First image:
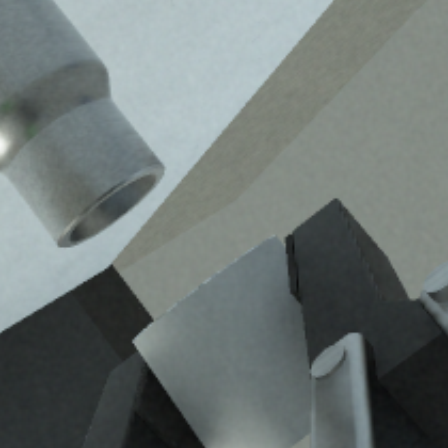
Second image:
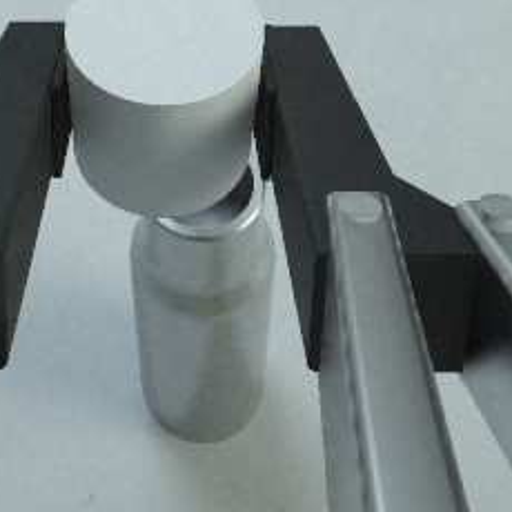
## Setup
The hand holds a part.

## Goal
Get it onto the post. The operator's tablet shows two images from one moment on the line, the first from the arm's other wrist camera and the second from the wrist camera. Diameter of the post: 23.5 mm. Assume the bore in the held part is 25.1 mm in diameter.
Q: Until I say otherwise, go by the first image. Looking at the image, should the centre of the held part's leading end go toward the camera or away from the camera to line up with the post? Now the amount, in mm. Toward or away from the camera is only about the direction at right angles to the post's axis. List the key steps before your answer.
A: The first image: leading end at [205, 287], post at [114, 208]
The second image: leading end at [162, 137], post at [202, 180]
Let g be the gap along the axis, d the offset away from the first image's camera, and s the offset to the right in the first image
s ≈ 4.0 mm
In the first image it looks 19.6 mm out along the axis: 0.98 g + 0.21 d = 19.6
In the second image it looks 6.6 mm out along the axis: 0.56 g + 0.79 d + 0.26 s = 6.6
Solving: g = 21.8 mm, d = -8.4 mm
So: Away, 8.4 mm
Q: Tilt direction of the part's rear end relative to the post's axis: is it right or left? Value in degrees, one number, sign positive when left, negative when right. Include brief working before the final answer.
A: Leading end at [205, 287]
20 mm back along its center line: [278, 388]
If it were straight, that would be at [282, 385]
The difference has a component of 4.9 px left
At about 6.31 px/mm, that's 4.9 / 6.31 = 0.8 mm
Its rear end leans asin(0.8 / 20) = 2° that way, so its leading end points right
So: 2
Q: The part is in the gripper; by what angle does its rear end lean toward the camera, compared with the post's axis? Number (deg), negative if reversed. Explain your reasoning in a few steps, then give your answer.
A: If it were straight, the part would be seen about 86° from end-on
It's seen about 87° from end-on
Its rear end leans 87 - 86 = 1° away from the camera, so its leading end points toward the camera
So: -1
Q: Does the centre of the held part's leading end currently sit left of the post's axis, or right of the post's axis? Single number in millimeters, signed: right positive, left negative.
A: 4.0
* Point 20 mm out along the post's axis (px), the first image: [182, 296]
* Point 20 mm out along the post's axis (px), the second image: [202, 111]
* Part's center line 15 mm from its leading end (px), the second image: [163, 76]
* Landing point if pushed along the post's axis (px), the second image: [166, 215]
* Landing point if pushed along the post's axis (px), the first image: [126, 185]
